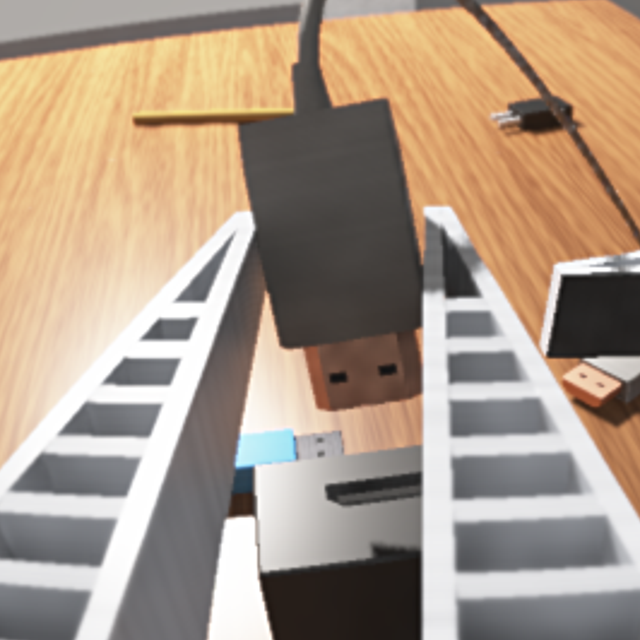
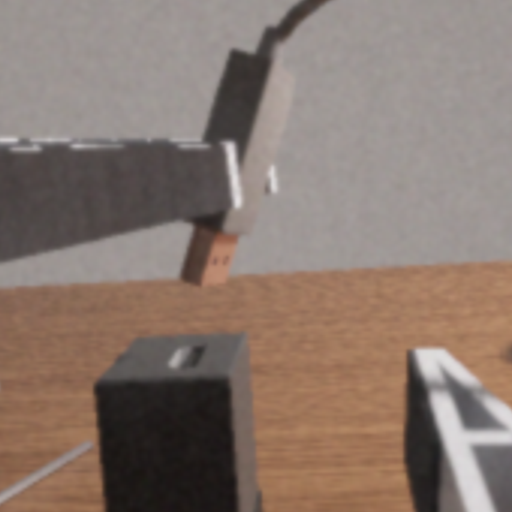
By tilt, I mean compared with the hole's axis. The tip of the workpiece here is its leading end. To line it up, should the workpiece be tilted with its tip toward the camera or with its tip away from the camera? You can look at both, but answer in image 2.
Tilt it 2° with its tip away from the camera.
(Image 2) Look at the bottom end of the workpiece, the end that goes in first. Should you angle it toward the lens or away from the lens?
away
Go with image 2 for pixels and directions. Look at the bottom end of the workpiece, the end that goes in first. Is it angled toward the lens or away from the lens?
toward
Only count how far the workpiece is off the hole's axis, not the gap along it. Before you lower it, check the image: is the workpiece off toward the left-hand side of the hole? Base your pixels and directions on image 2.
No
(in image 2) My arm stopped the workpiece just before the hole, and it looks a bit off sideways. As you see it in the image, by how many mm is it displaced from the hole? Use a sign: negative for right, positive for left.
-3.0 mm
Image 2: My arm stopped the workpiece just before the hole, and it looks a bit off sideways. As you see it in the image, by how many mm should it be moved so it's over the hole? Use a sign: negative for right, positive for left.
+3.0 mm
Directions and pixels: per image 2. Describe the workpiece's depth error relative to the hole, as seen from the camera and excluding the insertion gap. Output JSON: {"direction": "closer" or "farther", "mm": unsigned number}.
{"direction": "closer", "mm": 0.6}
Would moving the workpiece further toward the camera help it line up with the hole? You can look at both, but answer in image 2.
No
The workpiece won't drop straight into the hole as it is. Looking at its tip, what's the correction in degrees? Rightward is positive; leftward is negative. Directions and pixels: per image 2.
+21°
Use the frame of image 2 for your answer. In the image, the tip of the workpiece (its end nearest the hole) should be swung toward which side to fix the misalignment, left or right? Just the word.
right
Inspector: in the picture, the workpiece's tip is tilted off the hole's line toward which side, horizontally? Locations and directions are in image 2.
Left
